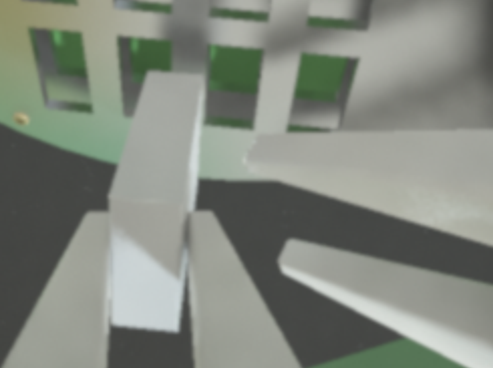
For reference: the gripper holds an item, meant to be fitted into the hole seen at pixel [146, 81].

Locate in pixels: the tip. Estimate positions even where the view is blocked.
[173, 128]

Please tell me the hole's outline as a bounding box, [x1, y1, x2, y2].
[116, 35, 172, 122]

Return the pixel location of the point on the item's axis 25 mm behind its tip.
[162, 182]

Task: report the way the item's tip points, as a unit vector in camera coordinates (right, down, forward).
[0.11, -0.46, 0.88]

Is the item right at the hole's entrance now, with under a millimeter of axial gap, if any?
no

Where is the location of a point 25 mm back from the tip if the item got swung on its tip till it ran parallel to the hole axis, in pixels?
[159, 209]

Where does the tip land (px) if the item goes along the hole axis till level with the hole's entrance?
[180, 89]

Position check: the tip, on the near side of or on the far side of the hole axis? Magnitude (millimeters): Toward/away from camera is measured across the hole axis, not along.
1 mm to the far side

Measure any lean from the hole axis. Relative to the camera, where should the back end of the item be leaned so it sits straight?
Away from the camera

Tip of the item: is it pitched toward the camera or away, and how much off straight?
Away, 21°

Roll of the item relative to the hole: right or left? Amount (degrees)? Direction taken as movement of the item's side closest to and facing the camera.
1 degree left

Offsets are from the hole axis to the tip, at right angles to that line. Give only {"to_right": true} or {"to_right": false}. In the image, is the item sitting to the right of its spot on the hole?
{"to_right": true}

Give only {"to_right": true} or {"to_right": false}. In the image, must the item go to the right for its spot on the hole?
{"to_right": false}
